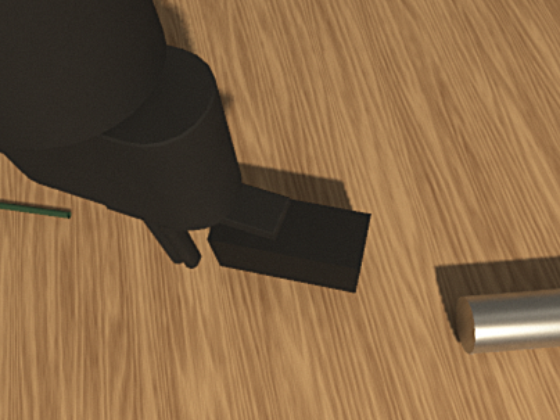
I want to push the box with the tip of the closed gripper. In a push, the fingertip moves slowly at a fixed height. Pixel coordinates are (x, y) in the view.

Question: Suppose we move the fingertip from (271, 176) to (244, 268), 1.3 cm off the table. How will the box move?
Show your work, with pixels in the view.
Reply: In the view, it goes mostly down.
The center of mass is at (291, 241). Projected to the push's height, it's at (292, 246).
The push's line passes left of the center of mass.
Pushing down, left of the center of mass, turns it counterclockwise.
Answer: It slides, and turns counterclockwise by about 45° (seen from above).
